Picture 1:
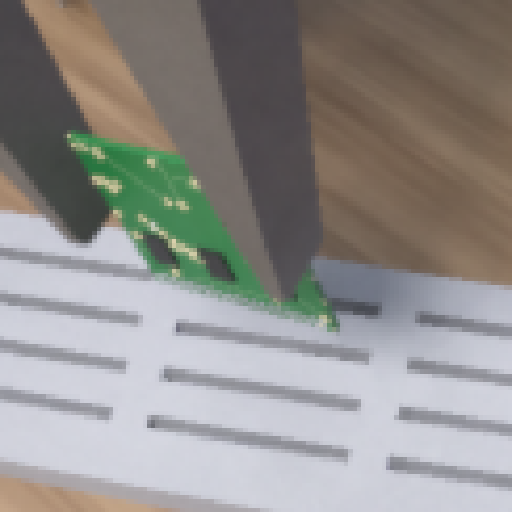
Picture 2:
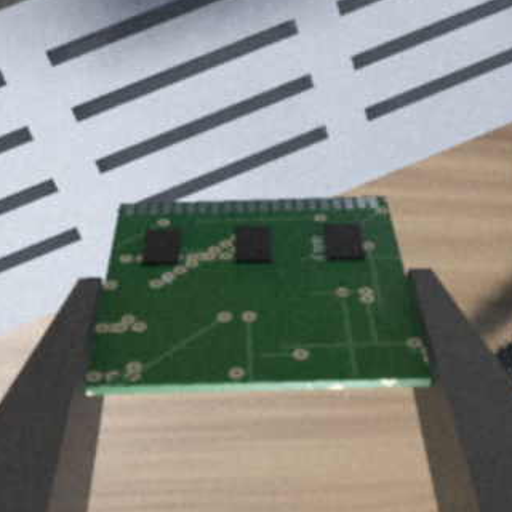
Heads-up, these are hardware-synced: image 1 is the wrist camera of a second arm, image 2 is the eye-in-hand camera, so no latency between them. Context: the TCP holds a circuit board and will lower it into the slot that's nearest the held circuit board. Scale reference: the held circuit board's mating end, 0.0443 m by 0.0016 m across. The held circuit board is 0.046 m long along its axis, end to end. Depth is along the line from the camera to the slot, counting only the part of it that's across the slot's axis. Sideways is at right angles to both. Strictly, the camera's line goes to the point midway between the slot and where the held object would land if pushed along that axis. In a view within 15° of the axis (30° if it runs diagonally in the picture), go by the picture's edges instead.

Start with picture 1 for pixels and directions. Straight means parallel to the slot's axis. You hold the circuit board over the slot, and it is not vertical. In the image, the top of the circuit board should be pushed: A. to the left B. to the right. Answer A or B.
B

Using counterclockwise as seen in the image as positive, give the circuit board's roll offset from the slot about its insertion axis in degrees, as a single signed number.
-15

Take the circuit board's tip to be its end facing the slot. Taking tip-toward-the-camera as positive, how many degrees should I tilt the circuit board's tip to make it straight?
-9 degrees

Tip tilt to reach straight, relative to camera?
9° away from the camera.

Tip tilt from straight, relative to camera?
9° toward the camera.

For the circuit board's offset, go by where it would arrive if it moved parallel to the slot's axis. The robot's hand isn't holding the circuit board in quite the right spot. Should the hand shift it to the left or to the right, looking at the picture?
It should shift it to the left.

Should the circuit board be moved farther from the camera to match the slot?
No

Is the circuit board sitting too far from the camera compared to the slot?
Yes

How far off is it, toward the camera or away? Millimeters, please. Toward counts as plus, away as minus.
-1.7 mm
